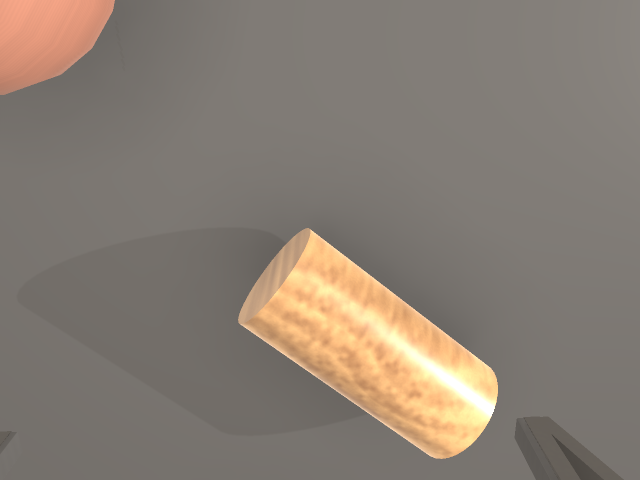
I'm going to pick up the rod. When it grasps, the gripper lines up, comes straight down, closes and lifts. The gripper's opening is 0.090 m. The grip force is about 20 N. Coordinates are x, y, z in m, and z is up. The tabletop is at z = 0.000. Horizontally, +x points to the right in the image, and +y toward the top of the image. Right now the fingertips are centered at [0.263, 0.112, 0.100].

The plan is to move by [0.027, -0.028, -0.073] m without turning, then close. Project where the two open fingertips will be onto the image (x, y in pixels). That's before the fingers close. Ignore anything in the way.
[233, 357] and [510, 349]

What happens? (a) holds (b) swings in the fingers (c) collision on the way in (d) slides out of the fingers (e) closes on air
d
